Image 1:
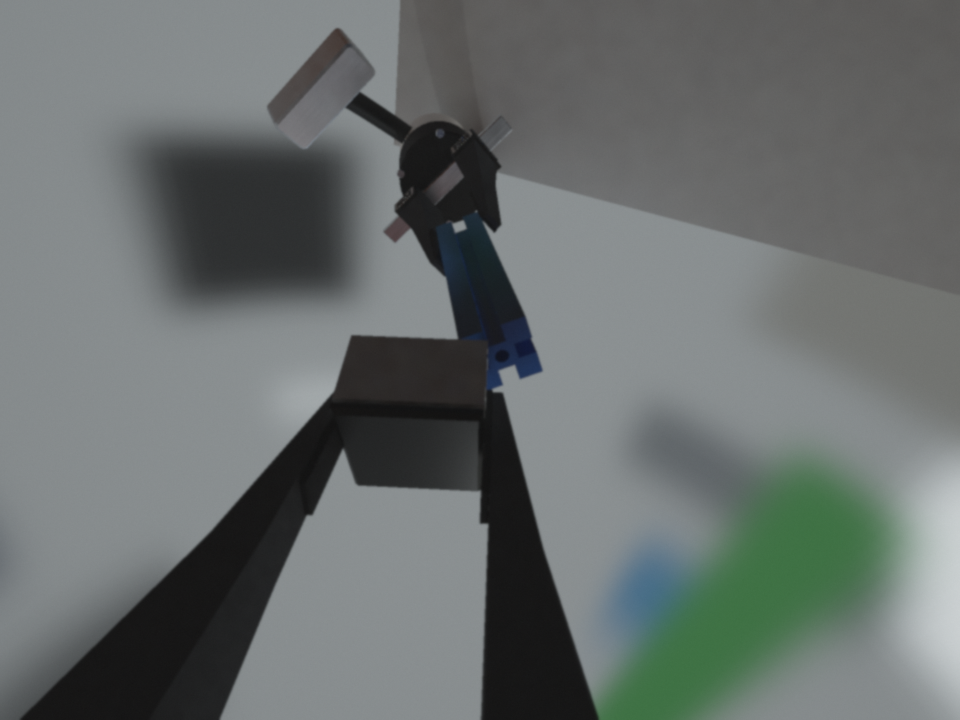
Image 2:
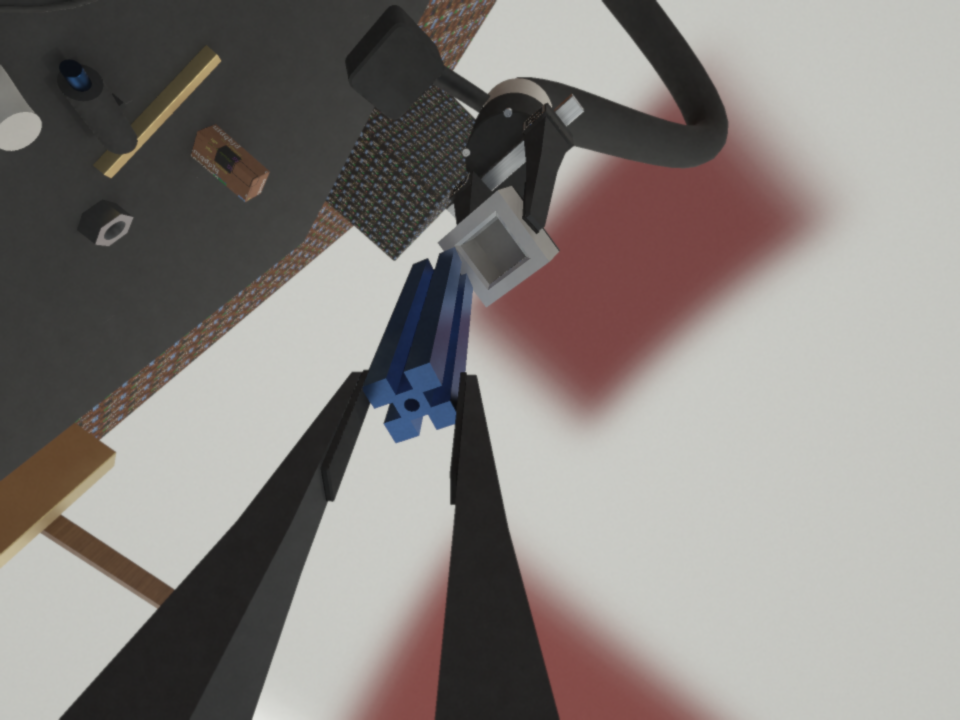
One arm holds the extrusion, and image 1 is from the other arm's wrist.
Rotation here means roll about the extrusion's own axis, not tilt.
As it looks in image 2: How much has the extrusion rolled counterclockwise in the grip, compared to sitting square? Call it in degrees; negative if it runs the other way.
24
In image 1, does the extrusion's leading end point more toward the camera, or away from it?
Toward
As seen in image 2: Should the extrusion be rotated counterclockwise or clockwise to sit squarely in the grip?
Clockwise
